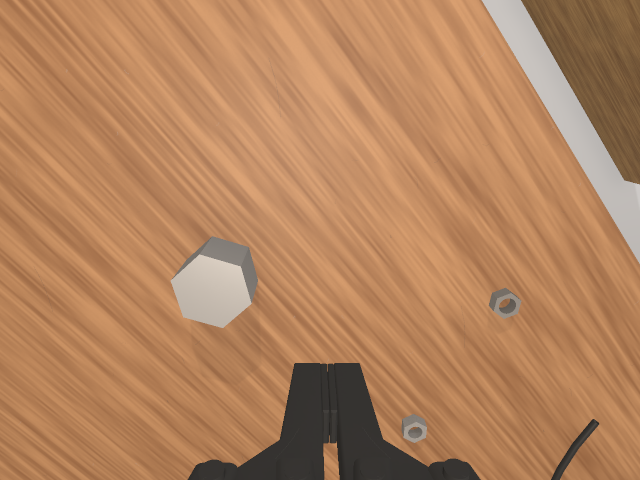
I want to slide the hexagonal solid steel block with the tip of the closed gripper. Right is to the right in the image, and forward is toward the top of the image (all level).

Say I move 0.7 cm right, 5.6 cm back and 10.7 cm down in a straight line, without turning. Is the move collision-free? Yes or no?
Yes
